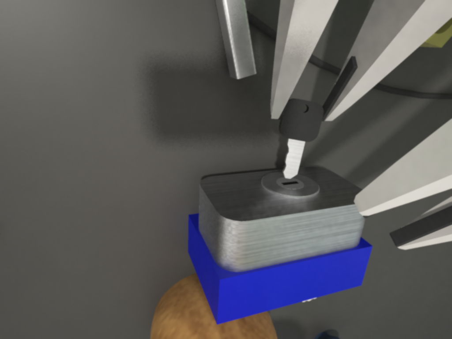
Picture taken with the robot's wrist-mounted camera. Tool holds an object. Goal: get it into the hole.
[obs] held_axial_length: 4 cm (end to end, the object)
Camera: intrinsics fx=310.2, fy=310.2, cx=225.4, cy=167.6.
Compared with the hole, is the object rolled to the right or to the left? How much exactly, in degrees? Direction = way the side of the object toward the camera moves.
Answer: Can't tell exactly from this view: probably between 40 deg left and 12 deg left. I'd look again from closer, or from another side.
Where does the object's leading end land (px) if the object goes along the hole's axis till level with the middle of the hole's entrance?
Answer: (286, 184)
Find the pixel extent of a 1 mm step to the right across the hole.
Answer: 1.9
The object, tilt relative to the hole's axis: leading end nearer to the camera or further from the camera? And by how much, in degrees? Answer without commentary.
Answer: nearer, 11 deg
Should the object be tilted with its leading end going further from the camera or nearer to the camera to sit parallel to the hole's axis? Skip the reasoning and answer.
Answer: further
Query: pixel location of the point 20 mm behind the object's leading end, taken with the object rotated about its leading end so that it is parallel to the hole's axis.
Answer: (292, 141)
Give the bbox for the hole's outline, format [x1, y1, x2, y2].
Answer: [280, 181, 299, 185]
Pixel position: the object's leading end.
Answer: (287, 177)
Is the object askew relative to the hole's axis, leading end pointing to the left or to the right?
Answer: left
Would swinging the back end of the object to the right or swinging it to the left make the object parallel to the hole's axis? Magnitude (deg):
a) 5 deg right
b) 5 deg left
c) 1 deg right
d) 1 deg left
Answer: b
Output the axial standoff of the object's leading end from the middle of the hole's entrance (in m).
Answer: 0.0041 m
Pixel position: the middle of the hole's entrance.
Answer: (290, 183)
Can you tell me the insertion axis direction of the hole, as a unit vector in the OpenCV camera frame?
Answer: [-0.06, 0.92, 0.38]
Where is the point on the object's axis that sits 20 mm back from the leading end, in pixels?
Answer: (296, 140)
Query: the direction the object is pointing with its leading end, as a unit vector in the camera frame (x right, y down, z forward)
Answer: [-0.18, 0.96, 0.22]
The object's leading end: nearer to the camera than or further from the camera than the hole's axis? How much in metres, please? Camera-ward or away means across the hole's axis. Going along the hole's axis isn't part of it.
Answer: nearer, 0.0031 m
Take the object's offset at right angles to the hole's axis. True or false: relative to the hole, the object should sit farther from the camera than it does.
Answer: True
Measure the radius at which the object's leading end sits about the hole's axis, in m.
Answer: 0.0036 m
